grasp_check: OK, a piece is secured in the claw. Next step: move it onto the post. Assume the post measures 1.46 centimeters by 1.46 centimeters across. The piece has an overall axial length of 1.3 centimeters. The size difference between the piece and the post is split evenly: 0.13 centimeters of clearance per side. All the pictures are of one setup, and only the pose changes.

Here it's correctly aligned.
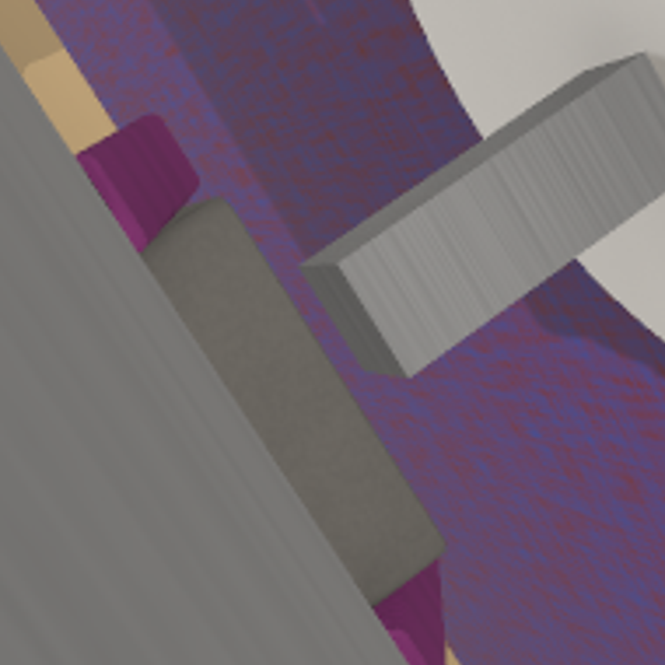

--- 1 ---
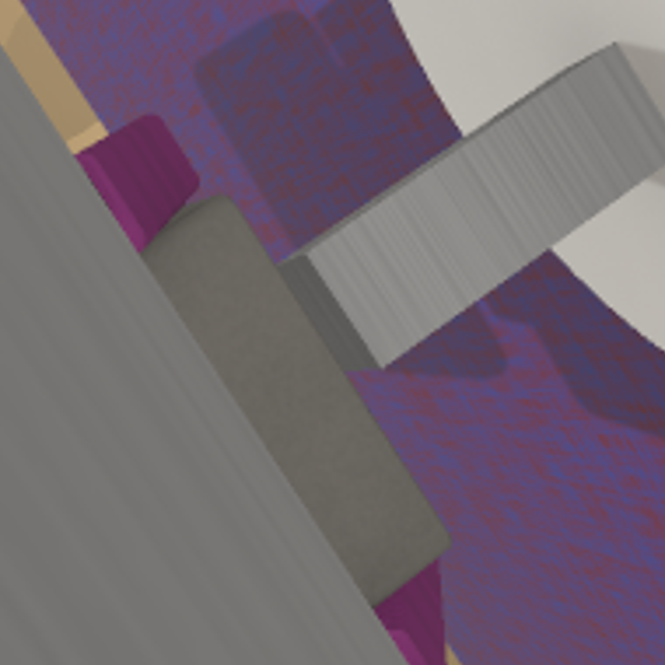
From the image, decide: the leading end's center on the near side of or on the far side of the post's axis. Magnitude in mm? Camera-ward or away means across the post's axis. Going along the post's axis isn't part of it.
0 mm
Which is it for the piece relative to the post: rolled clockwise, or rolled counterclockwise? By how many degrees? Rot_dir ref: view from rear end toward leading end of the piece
5° clockwise
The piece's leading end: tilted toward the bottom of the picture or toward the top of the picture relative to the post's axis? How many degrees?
1° up
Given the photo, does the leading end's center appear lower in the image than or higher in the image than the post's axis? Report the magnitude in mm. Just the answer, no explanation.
2 mm lower
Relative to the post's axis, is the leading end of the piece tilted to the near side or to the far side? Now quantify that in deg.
1° to the far side
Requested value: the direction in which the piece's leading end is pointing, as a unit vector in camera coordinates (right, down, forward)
[0.78, -0.57, 0.25]

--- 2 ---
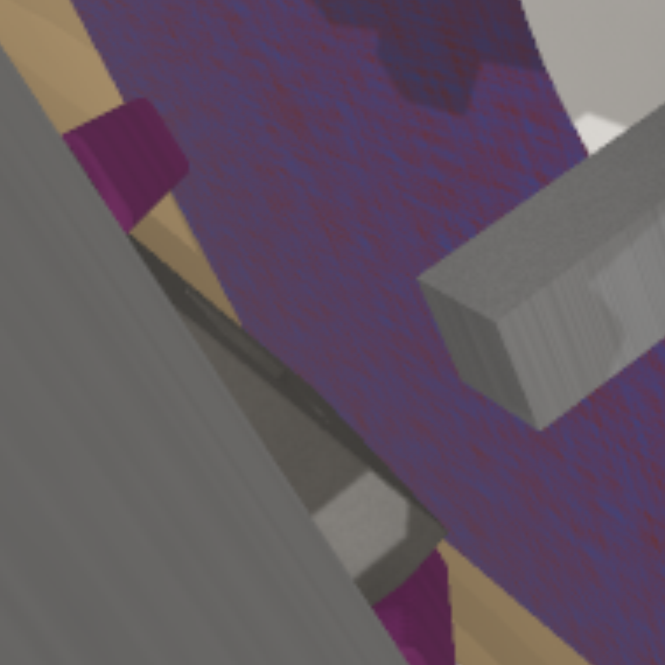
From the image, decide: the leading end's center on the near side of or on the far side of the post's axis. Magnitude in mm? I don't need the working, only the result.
10 mm to the far side
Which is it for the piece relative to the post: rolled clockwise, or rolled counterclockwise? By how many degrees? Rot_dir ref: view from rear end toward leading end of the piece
6° counterclockwise
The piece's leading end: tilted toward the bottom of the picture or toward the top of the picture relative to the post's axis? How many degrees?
13° up
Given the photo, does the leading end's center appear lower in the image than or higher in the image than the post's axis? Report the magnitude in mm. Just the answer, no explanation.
14 mm higher
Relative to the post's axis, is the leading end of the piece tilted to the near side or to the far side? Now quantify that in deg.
15° to the near side
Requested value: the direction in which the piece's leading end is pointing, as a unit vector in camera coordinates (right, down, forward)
[0.67, -0.75, -0.02]

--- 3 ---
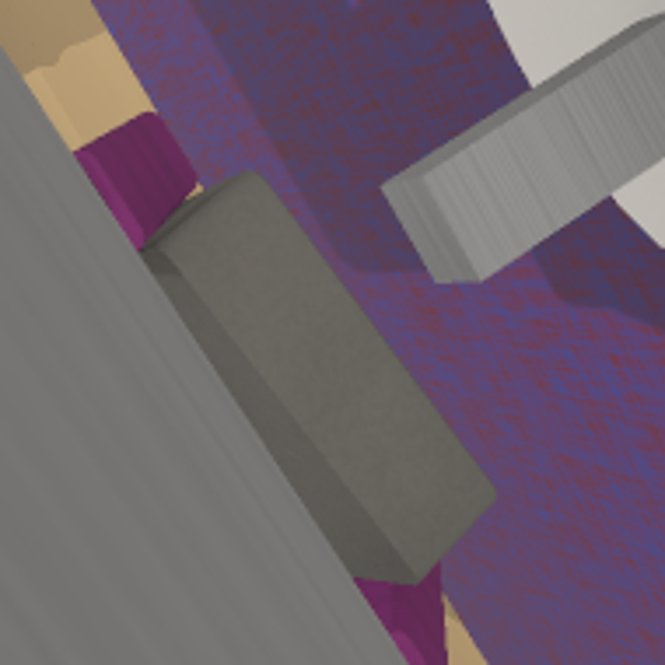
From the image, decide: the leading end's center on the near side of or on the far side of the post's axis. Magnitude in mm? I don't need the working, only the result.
14 mm to the near side
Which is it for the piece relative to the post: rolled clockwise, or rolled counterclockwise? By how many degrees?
0°
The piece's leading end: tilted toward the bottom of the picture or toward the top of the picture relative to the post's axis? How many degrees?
8° up
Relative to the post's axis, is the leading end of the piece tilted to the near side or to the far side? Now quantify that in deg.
10° to the far side
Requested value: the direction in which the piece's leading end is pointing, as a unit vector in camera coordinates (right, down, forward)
[0.67, -0.62, 0.41]

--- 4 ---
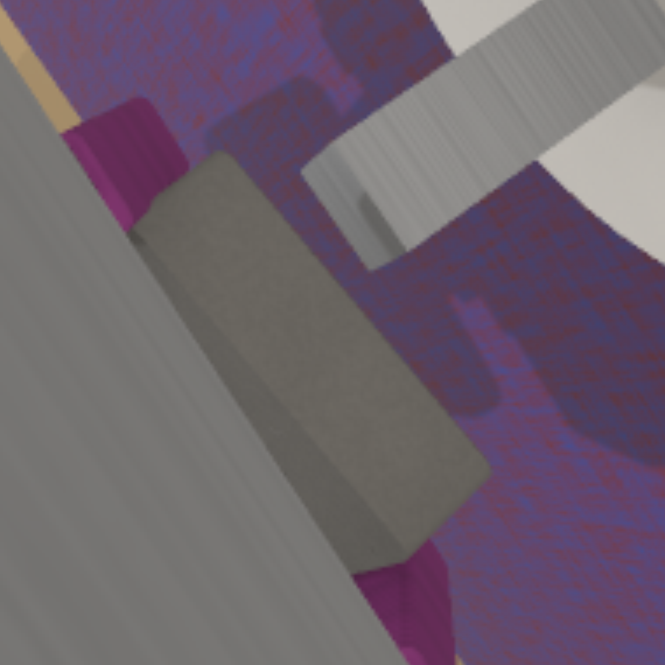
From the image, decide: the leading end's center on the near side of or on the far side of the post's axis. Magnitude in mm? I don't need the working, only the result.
3 mm to the near side
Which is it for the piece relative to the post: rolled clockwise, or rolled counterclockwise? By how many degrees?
3° counterclockwise
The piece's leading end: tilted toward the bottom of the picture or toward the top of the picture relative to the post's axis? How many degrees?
4° up
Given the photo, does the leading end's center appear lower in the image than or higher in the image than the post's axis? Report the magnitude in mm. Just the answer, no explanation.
10 mm lower
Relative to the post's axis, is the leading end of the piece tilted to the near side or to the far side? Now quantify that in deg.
9° to the far side
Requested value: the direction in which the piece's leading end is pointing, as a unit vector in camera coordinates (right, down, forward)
[0.69, -0.60, 0.41]

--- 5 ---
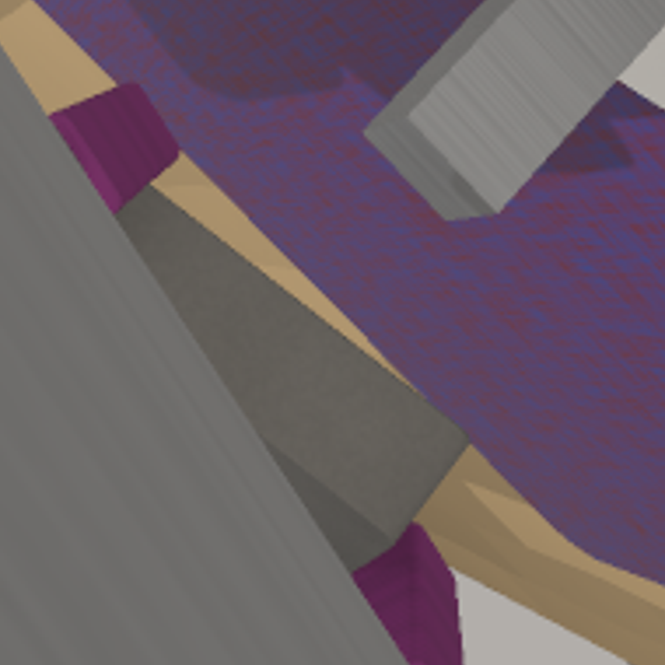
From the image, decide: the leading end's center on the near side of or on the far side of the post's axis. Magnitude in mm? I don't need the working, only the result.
0 mm
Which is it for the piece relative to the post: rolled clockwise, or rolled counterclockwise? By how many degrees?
18° counterclockwise
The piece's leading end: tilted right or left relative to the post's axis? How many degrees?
3° left
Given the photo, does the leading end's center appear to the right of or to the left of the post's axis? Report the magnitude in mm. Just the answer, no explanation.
2 mm right
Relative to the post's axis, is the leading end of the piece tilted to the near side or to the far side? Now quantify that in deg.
5° to the far side
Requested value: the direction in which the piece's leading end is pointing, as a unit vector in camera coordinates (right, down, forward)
[0.61, -0.75, 0.27]

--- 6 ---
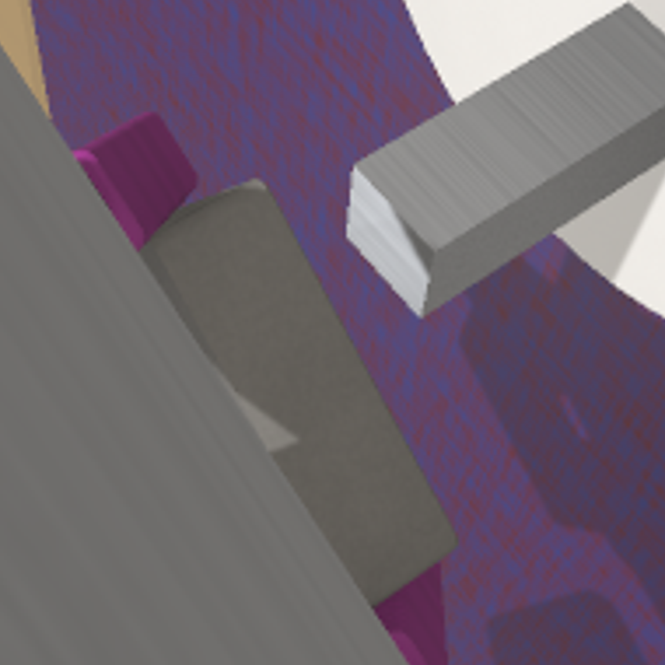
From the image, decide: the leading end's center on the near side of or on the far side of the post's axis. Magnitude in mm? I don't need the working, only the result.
4 mm to the near side
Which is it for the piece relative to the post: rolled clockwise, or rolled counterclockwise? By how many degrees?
34° clockwise
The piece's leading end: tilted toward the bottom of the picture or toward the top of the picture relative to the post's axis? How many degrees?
1° down
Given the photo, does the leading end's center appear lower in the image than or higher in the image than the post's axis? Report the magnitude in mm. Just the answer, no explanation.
6 mm lower
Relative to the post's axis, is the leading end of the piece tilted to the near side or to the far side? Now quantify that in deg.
0°
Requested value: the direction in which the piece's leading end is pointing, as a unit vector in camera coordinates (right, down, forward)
[0.80, -0.50, 0.34]

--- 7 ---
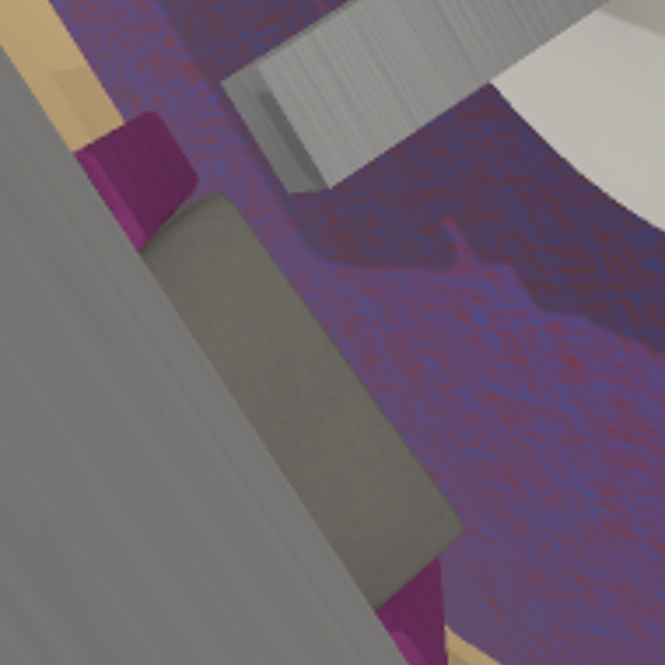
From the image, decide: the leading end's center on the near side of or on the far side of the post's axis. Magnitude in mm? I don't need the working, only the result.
3 mm to the far side
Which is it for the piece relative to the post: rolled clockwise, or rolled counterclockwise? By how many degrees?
2° counterclockwise
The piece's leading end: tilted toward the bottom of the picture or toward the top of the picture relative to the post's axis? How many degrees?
4° up
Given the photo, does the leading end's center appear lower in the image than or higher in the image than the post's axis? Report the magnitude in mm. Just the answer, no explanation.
21 mm lower
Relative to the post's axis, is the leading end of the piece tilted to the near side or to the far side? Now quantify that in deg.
2° to the far side
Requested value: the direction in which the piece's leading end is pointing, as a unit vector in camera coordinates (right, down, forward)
[0.75, -0.61, 0.27]
